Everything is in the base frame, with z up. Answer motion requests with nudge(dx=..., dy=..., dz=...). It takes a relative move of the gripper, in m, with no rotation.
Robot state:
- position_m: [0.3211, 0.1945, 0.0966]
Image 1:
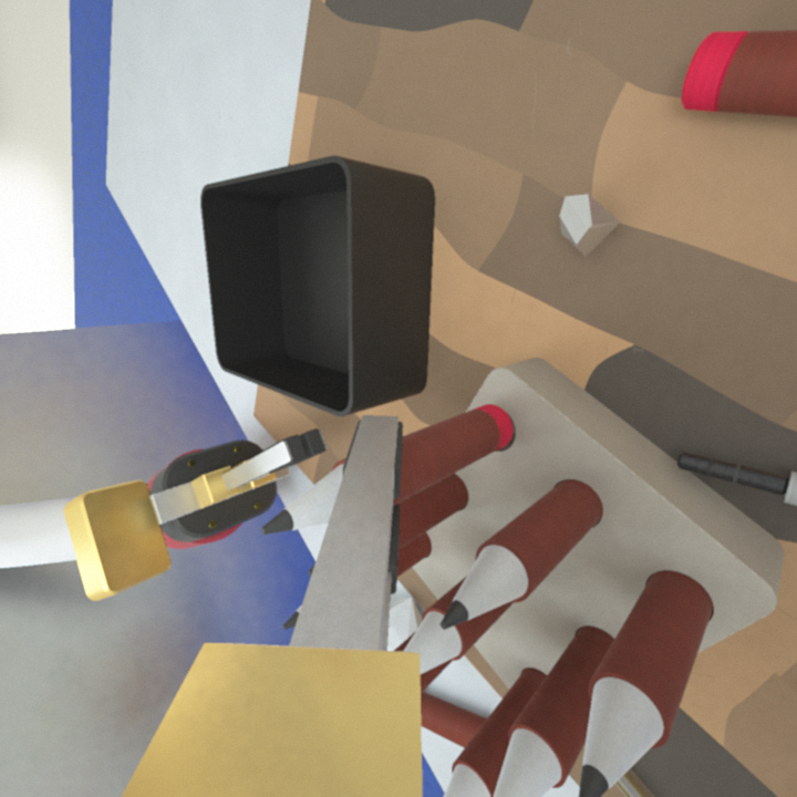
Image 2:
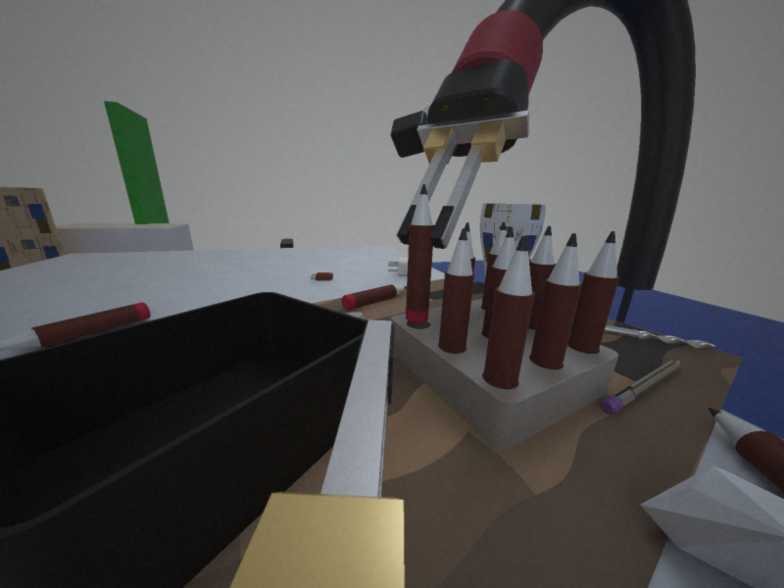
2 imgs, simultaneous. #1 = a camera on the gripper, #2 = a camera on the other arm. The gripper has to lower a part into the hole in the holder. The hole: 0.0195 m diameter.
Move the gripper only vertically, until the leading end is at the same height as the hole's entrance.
nudge(dx=0.0000, dy=0.0000, dz=-0.0030)
